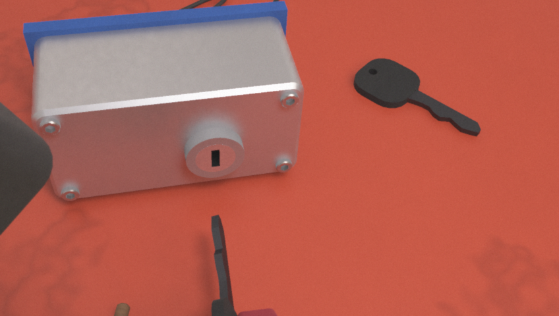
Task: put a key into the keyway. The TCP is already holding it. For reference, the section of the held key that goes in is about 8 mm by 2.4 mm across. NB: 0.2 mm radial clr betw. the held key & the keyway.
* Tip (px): (216, 217)
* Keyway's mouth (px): (215, 158)
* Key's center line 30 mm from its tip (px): (226, 300)
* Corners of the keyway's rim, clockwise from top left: (211, 150), (219, 149), (220, 165), (211, 167)
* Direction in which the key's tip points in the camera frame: [-0.16, -0.74, 0.65]
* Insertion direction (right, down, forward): [-0.21, -0.74, 0.64]
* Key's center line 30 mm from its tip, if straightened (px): (231, 299)
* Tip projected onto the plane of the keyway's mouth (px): (204, 159)
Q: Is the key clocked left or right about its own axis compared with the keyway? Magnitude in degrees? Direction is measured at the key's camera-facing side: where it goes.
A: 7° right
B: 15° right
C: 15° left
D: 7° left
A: C
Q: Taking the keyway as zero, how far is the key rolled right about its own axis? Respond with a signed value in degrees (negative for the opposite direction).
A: -15
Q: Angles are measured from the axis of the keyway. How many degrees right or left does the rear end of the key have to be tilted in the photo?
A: 3° right.
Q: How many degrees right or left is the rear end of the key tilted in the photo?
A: 3° left.
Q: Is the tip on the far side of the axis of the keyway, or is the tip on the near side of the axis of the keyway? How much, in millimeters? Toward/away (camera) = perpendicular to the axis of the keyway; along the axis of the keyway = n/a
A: Near side, 0.6 mm
